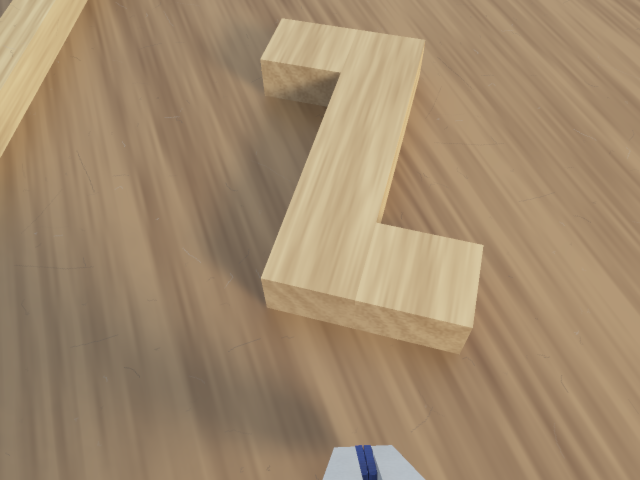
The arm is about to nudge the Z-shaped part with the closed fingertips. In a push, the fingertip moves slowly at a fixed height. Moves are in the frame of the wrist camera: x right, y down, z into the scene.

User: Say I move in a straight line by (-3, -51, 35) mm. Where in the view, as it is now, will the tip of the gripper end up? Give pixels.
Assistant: (346, 262)

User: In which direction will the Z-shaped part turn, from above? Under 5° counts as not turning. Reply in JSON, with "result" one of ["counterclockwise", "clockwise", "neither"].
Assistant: {"result": "neither"}
